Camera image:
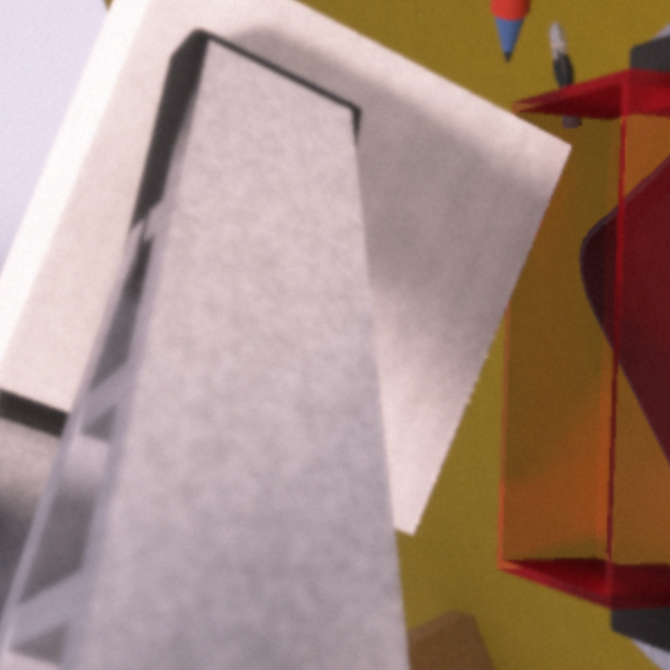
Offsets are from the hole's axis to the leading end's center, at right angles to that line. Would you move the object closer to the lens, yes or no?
Yes
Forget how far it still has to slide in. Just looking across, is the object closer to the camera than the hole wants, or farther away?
farther away
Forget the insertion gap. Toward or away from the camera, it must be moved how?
Toward the camera
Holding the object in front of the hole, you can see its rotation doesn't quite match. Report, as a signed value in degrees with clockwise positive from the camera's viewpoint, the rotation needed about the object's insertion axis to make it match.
-7 degrees
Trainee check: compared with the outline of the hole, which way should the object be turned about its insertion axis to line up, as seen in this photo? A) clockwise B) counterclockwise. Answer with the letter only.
B
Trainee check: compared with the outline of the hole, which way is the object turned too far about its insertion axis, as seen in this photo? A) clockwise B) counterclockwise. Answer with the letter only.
A
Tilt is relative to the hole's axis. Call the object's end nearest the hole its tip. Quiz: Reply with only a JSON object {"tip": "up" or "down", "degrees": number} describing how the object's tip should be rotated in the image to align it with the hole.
{"tip": "up", "degrees": 19}
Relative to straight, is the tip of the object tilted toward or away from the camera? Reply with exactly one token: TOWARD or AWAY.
AWAY
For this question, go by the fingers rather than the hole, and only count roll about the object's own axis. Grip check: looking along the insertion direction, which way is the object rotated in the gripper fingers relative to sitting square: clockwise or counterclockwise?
Clockwise
